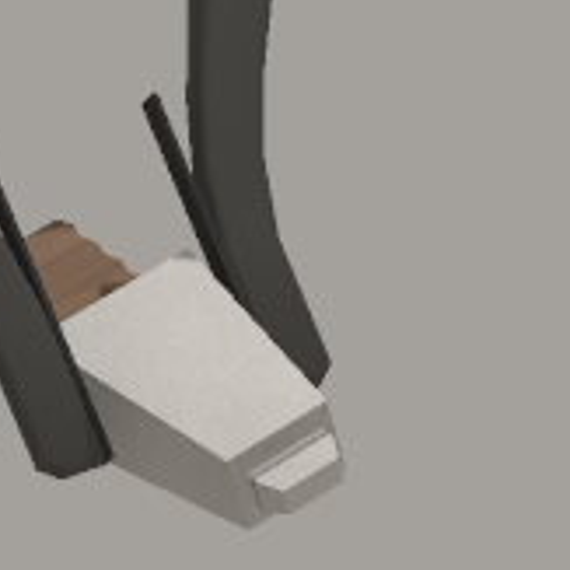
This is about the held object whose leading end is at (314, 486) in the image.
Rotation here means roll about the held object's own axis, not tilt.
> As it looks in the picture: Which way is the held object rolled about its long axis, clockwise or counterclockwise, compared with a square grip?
Counterclockwise
